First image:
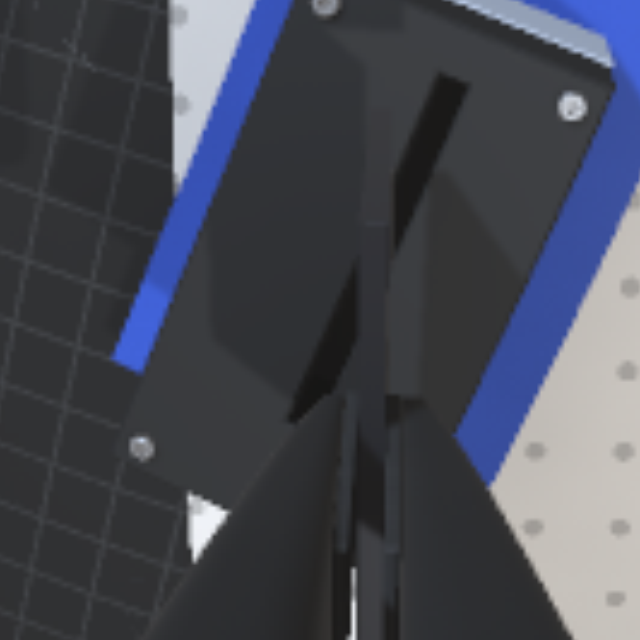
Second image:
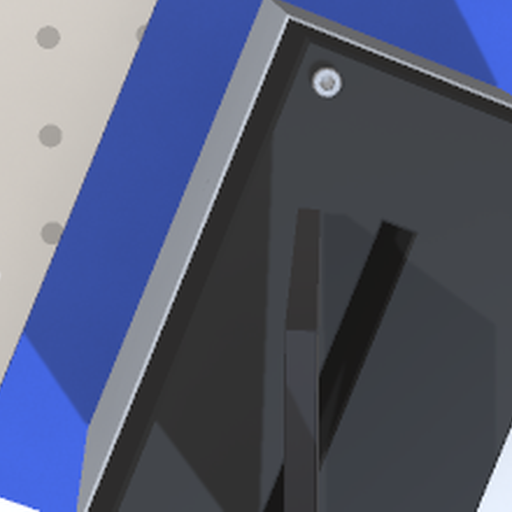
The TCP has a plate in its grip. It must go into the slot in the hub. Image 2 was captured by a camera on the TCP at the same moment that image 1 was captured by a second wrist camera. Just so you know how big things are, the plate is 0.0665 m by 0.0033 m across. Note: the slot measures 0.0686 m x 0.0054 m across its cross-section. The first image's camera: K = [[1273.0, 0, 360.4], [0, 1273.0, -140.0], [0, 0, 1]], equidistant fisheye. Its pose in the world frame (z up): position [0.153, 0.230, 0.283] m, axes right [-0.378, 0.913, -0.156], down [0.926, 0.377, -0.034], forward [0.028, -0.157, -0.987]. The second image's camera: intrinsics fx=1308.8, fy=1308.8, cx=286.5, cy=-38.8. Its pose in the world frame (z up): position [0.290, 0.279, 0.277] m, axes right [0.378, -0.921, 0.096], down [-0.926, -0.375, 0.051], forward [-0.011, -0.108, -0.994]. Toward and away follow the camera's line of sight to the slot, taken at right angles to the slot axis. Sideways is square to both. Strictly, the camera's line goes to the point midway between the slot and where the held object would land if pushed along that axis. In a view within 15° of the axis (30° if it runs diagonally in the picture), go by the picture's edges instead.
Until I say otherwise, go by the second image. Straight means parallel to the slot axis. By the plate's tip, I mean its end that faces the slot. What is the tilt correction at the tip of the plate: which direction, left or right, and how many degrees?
Left, 6°
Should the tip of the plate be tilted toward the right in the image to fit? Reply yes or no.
no
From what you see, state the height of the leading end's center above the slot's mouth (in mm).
11.5
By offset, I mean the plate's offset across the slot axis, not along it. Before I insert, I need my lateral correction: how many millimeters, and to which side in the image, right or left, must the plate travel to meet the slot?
1.4 mm, right
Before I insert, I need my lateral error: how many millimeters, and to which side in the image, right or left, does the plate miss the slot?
1.4 mm, left
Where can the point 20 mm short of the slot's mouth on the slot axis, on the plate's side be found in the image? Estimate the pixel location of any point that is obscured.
[333, 485]
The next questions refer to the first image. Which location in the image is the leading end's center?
[380, 308]
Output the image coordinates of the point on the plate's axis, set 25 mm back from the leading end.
[377, 369]
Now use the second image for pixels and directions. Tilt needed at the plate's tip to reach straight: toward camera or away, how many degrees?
Toward, 4°
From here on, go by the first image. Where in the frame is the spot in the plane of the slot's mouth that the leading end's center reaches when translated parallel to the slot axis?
[389, 288]
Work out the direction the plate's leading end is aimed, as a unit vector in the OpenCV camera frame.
[0.03, -0.01, 1.00]
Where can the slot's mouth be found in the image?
[374, 263]
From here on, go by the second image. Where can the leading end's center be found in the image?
[307, 431]
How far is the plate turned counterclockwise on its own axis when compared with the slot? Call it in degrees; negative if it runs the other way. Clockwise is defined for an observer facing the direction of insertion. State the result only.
22
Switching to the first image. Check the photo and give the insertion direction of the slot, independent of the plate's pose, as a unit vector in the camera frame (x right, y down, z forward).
[0.16, 0.03, 0.99]
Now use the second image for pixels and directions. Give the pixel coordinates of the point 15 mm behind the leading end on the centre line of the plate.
[306, 471]
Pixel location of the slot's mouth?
[316, 428]
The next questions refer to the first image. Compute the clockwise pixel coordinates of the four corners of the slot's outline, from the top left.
[438, 73], [468, 86], [313, 434], [285, 422]
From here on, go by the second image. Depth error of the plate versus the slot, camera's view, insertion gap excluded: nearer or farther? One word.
nearer
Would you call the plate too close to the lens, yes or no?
Yes
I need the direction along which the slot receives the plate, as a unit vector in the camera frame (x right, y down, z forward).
[-0.10, -0.05, 0.99]
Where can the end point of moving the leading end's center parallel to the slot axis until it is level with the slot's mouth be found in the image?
[299, 402]
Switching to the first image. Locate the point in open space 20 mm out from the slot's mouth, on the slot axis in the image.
[355, 298]
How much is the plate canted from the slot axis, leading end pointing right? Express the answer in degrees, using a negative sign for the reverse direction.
-8
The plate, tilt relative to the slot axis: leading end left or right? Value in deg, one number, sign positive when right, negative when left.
-8
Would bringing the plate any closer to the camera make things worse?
No
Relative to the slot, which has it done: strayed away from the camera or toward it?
away
